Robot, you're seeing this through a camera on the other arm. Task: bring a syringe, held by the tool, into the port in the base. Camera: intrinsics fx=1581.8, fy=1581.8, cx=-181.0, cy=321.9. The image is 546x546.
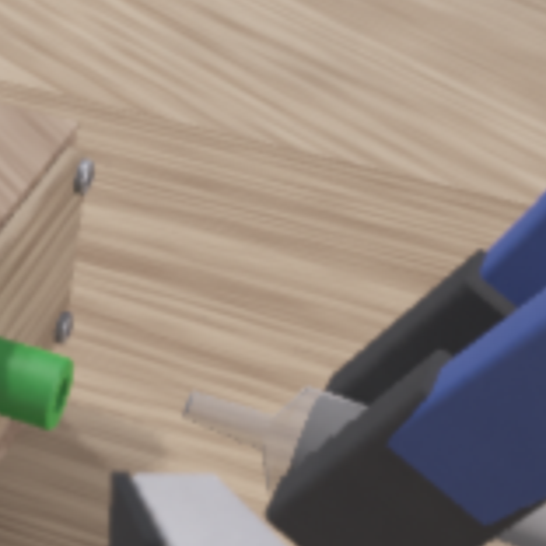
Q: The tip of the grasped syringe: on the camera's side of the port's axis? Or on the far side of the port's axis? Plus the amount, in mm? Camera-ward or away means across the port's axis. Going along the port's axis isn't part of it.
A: Can't tell exactly from this view: somewhere between 5.0 mm to the camera's side and 7.0 mm to the far side. A closer look or another angle would help.

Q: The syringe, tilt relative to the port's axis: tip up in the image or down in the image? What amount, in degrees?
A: up, 3°
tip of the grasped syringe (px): [188, 404]
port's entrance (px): [61, 395]
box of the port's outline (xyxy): [54, 376, 68, 413]
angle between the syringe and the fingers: 64°
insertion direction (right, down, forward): [-0.89, -0.28, 0.36]
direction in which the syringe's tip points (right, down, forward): [-0.87, -0.32, 0.37]
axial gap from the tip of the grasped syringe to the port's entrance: 18.7 mm
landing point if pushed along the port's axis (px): [71, 369]
